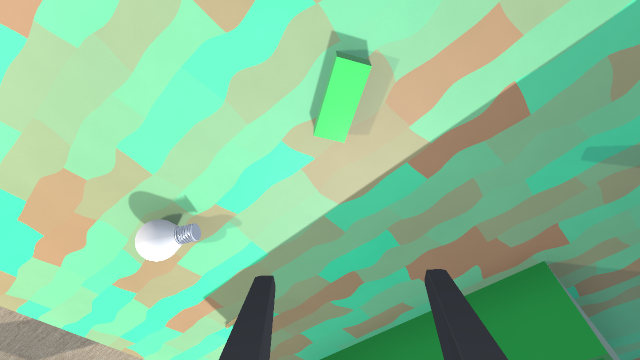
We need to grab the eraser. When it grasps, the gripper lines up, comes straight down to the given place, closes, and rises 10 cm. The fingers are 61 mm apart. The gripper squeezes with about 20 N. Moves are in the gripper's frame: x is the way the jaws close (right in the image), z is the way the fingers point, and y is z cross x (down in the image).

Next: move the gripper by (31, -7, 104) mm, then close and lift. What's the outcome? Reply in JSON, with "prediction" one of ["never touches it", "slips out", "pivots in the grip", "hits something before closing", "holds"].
{"prediction": "hits something before closing"}

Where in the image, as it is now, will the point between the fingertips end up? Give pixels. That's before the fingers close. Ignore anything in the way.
(384, 132)

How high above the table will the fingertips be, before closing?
6 mm

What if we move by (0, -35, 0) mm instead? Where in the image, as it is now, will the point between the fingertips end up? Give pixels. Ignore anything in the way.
(350, 214)

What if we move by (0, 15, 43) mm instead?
(342, 227)

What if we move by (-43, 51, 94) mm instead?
(280, 215)

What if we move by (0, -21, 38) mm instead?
(343, 179)
